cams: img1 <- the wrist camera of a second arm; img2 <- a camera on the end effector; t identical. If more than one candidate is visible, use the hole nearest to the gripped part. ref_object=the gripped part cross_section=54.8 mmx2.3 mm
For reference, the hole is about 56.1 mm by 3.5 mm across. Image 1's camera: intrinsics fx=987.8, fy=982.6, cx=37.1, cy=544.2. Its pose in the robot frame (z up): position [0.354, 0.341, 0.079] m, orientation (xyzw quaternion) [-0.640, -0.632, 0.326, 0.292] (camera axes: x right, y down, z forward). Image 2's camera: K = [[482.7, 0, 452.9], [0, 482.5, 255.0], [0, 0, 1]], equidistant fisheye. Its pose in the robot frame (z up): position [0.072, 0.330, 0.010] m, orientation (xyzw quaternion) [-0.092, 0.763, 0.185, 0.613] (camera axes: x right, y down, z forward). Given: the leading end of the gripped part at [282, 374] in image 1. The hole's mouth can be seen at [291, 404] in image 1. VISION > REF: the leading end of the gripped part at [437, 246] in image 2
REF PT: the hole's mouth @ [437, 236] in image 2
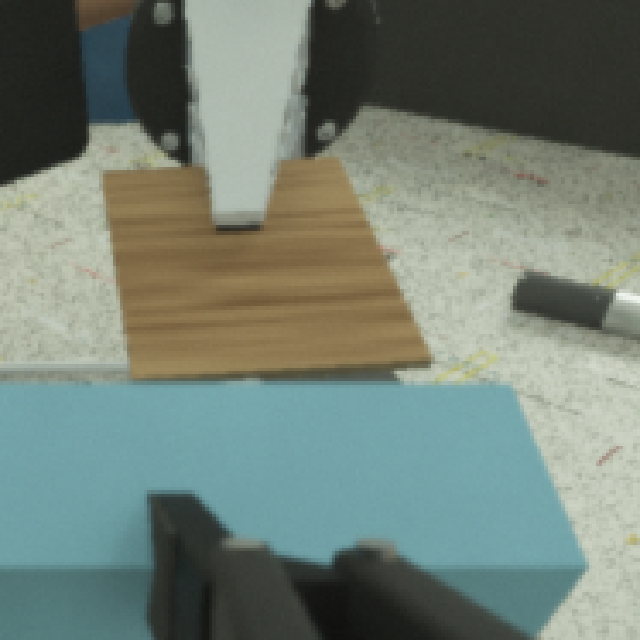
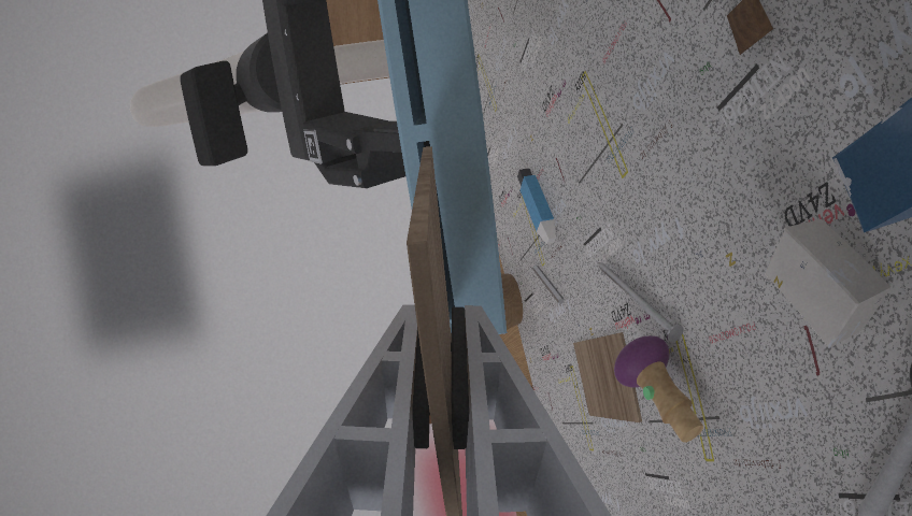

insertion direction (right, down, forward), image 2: [0.01, -0.40, 0.92]
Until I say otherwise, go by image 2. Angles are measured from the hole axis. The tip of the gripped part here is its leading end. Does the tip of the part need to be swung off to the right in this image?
Yes.
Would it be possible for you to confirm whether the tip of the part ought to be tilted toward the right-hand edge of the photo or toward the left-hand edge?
It ought to be tilted toward the right-hand edge.
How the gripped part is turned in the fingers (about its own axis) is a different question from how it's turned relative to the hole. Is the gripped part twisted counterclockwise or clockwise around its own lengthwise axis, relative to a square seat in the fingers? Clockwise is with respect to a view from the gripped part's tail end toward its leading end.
counterclockwise
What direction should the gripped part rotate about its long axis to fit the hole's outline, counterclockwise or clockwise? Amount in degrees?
3° counterclockwise
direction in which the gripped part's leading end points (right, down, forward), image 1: [0.04, 0.76, -0.65]
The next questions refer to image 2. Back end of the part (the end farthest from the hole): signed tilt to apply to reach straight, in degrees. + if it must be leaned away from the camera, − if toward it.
3°
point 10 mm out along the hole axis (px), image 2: [436, 250]
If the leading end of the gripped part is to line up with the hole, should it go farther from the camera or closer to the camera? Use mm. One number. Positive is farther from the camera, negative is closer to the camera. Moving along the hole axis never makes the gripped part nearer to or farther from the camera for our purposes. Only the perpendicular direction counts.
0.4
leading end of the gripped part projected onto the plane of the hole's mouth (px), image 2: [439, 235]
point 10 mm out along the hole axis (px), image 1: [283, 366]
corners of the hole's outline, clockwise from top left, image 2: [416, 142], [429, 140], [456, 318], [445, 320]
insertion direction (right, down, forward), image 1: [0.00, 0.79, -0.61]
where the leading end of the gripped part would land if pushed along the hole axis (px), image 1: [289, 406]
